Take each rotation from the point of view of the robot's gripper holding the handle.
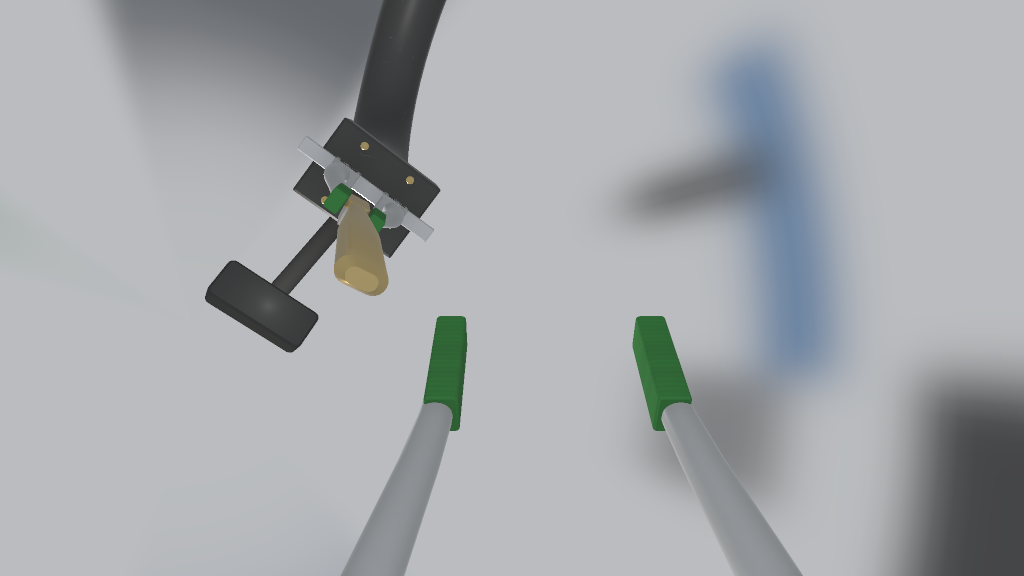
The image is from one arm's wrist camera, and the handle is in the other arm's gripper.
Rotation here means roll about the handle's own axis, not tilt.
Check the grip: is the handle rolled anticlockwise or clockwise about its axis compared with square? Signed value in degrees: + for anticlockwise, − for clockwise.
-8
